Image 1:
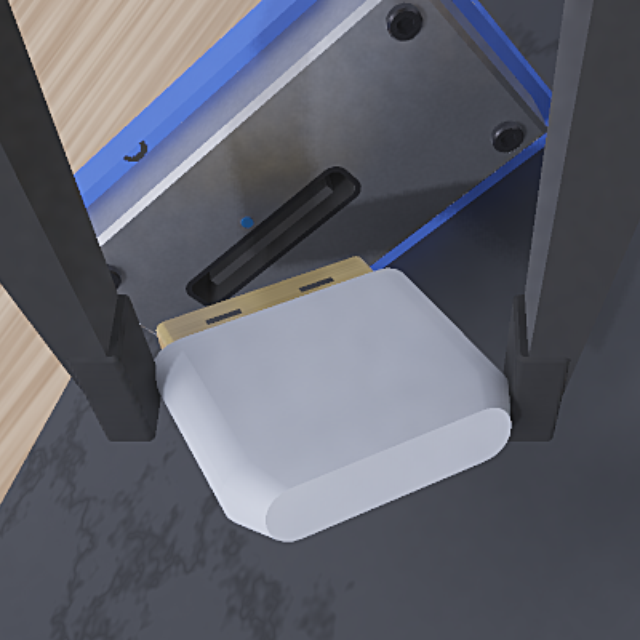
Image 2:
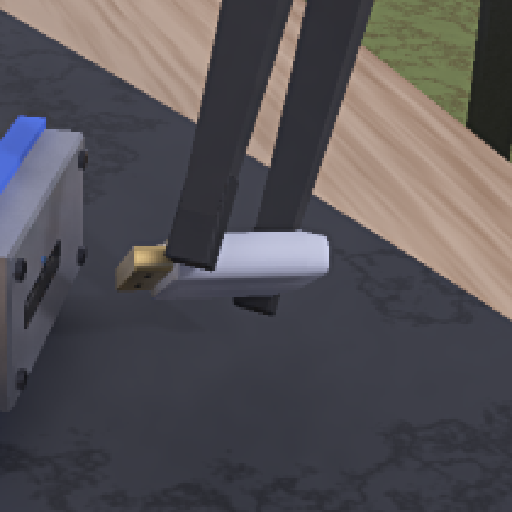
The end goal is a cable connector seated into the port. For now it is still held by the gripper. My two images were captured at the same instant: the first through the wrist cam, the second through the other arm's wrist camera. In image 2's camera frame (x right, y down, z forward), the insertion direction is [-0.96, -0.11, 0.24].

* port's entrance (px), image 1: [271, 240]
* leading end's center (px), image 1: [263, 302]
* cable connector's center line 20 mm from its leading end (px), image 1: [315, 371]
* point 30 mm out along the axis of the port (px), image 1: [299, 369]
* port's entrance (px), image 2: [43, 282]
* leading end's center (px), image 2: [124, 269]
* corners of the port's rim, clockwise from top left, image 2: [59, 240], [59, 261], [25, 327], [25, 304]
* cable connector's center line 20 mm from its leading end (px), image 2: [209, 267]
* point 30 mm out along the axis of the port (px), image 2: [169, 296]
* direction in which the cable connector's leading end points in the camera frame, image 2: [-1.00, 0.03, -0.04]
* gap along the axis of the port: 19.3 mm
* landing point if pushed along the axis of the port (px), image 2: [43, 261]
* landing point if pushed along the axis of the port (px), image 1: [248, 222]
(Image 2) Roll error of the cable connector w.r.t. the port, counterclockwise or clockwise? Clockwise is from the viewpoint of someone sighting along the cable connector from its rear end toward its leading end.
clockwise
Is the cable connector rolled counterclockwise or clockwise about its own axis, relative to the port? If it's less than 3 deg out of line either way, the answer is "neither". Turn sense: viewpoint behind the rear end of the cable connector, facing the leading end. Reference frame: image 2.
clockwise
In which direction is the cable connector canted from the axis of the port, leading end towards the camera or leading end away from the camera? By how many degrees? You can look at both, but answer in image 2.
16 deg towards
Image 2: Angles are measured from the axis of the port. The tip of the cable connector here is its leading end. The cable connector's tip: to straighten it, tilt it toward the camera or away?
Away, by 16°.
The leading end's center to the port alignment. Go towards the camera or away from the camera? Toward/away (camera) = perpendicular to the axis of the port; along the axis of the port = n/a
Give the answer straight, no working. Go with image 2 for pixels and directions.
away
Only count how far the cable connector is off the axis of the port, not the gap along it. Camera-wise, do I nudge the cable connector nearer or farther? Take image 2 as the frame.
farther
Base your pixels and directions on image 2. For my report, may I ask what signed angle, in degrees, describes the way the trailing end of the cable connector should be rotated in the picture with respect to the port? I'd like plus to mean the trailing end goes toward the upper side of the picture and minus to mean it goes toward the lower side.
-8°
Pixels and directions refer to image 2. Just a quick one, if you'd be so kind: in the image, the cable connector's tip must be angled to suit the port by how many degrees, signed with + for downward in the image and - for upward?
-8°
